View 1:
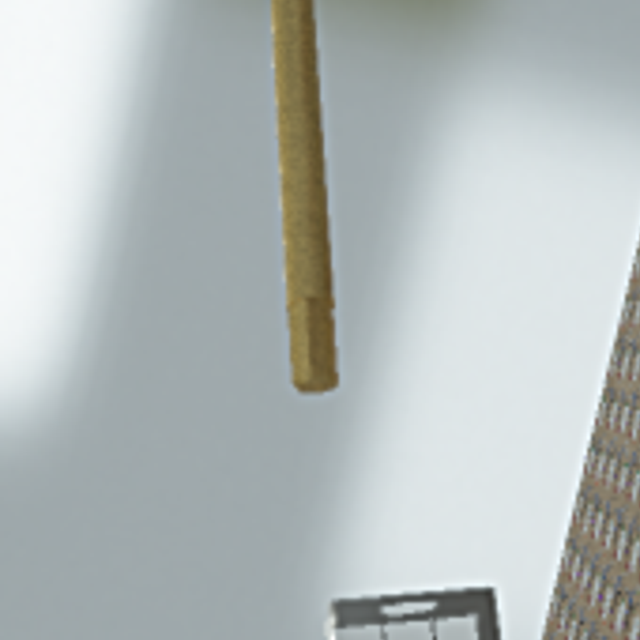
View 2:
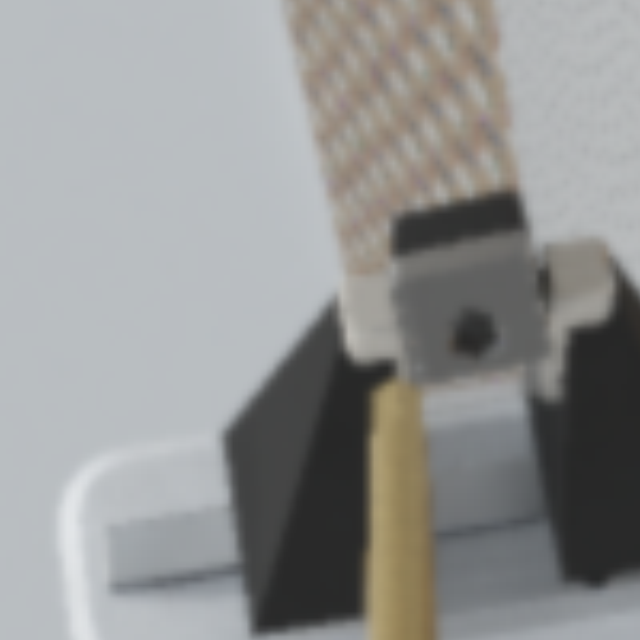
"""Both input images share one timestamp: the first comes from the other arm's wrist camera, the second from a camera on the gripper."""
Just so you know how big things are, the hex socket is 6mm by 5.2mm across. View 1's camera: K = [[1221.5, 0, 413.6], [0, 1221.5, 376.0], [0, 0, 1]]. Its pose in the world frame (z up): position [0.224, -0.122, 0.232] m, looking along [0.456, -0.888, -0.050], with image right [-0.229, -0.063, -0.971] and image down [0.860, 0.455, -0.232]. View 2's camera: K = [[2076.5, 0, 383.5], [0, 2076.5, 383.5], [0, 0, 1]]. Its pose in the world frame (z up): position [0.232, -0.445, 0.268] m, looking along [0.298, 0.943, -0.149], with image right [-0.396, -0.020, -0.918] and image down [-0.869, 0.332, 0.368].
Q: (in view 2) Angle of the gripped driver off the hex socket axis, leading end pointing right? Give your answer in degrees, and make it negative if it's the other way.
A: -1
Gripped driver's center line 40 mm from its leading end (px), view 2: (403, 599)
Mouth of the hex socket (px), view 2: (474, 336)
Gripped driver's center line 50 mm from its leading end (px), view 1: (293, 24)
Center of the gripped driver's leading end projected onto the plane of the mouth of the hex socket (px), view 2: (400, 302)

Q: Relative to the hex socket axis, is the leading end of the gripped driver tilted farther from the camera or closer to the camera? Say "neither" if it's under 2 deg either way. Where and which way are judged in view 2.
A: neither

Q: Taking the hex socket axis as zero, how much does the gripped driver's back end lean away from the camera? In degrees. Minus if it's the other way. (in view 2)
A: 0

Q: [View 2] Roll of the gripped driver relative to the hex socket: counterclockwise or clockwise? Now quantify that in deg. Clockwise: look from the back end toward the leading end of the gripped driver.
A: Unclear from this view: somewhere between 37 deg clockwise and 4 deg clockwise. A closer look or another angle would help.
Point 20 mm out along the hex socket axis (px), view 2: (479, 410)
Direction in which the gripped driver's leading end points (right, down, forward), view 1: [0.08, 0.93, -0.35]
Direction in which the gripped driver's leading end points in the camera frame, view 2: [0.00, -0.40, 0.91]
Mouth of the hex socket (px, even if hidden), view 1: (406, 608)
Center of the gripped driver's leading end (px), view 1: (315, 387)
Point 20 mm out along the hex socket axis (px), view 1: (387, 425)
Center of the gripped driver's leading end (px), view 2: (398, 402)
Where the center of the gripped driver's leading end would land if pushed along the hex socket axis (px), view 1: (334, 624)

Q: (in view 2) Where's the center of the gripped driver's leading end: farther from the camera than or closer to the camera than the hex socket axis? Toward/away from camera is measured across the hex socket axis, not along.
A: Closer

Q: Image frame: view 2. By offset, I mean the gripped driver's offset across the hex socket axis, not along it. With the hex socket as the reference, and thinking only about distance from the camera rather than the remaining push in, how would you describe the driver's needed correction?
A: Further from the camera
